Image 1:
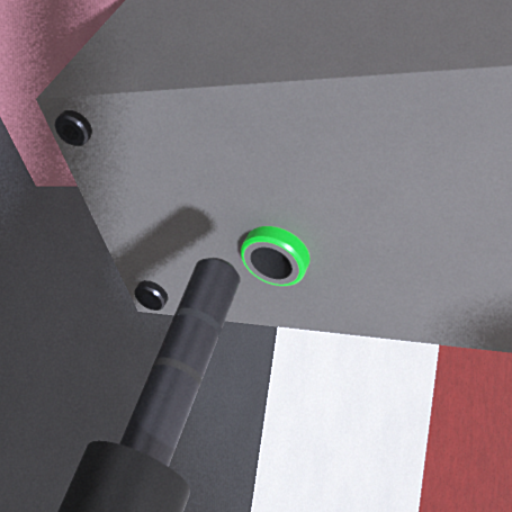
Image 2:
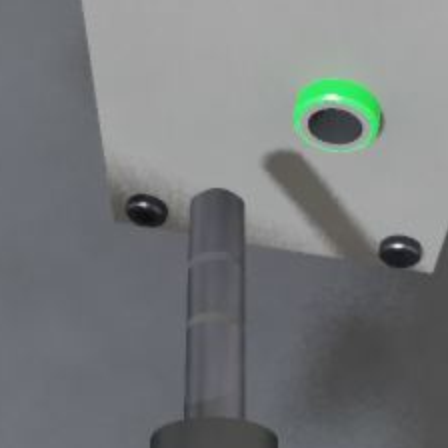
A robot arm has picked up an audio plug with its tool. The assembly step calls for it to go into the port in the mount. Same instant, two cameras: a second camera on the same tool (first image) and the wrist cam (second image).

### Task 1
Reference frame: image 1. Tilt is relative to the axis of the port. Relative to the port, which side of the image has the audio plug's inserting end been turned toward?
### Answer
Left
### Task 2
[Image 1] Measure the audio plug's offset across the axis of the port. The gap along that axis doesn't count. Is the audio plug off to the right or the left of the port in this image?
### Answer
The left
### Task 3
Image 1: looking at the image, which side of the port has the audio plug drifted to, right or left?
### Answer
left
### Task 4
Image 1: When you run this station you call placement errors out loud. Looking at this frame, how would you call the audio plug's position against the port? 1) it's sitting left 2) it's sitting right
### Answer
1
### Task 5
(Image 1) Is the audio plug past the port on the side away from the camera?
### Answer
No
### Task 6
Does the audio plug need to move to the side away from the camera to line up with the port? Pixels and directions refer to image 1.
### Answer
Yes
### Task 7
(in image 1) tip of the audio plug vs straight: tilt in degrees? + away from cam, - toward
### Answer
-8.3°
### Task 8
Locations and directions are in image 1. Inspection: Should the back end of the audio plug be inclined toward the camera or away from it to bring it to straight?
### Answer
The back end should be inclined 8.3° toward the camera.
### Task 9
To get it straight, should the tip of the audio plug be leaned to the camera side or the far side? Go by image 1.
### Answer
Lean it 8.3° to the far side.
